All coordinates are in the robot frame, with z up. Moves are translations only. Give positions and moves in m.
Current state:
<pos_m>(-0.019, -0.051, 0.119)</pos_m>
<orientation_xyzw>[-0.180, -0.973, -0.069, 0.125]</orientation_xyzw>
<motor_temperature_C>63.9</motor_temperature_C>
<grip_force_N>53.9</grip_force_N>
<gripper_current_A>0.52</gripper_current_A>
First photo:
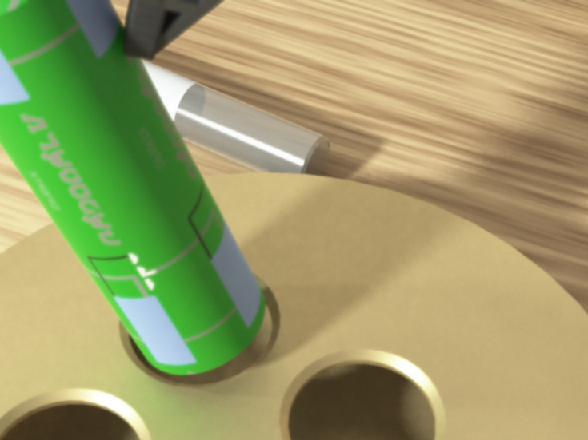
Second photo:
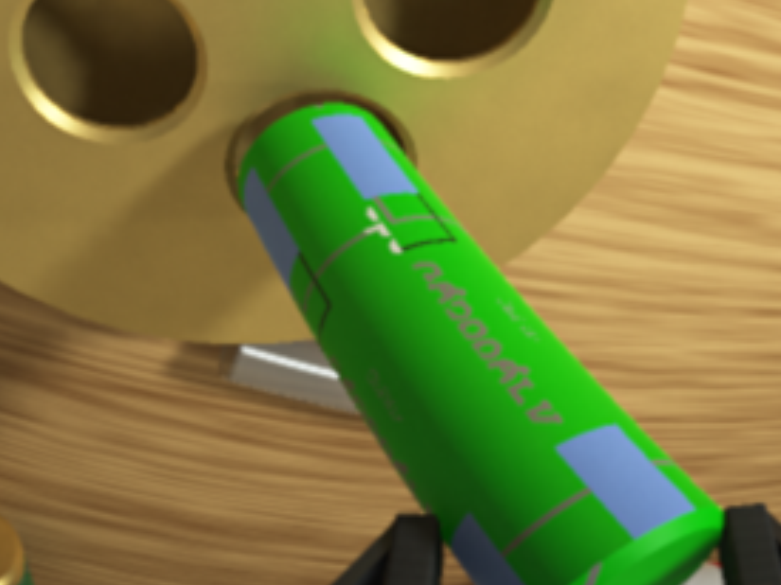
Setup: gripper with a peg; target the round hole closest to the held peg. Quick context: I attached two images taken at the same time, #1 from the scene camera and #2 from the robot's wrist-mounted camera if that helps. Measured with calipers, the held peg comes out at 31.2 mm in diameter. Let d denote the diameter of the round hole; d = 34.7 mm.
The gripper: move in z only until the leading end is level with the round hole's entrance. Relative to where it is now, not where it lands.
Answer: (0.000, 0.000, -0.005)
